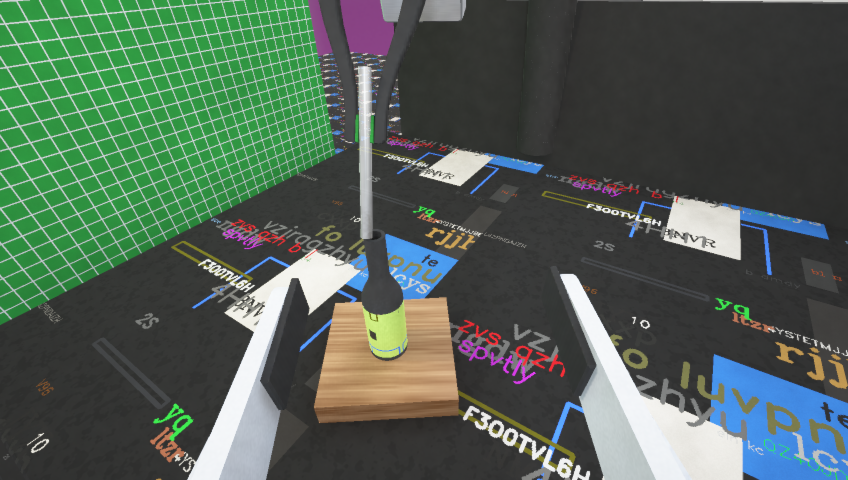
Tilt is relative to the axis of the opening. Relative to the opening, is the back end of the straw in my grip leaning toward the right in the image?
Yes
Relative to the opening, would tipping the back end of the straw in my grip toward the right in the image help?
No
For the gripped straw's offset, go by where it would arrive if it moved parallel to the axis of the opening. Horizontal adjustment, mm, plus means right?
5 mm
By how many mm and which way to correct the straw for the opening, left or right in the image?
5 mm right
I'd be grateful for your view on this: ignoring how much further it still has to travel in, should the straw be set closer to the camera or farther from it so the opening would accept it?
farther
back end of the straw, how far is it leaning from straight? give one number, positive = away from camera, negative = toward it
+16°
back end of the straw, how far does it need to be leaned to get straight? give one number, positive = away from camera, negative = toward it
-16°
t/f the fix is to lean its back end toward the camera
true
